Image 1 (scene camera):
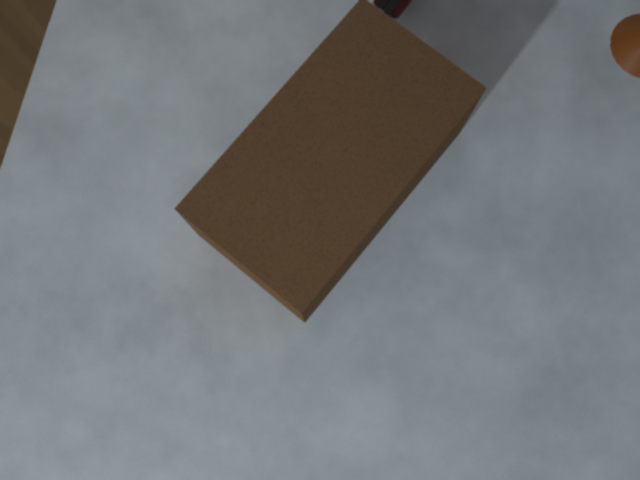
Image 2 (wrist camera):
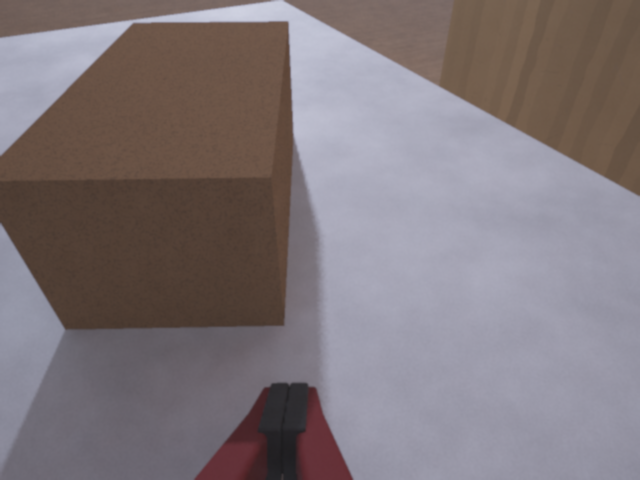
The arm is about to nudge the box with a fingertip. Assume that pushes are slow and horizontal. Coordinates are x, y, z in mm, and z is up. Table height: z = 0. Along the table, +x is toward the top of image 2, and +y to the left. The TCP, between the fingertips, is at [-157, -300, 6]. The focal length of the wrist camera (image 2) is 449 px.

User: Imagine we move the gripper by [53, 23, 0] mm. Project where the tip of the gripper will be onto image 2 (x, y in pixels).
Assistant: [242, 286]

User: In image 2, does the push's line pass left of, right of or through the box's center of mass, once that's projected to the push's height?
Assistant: Through it

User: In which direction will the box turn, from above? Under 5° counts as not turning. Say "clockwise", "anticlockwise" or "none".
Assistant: none
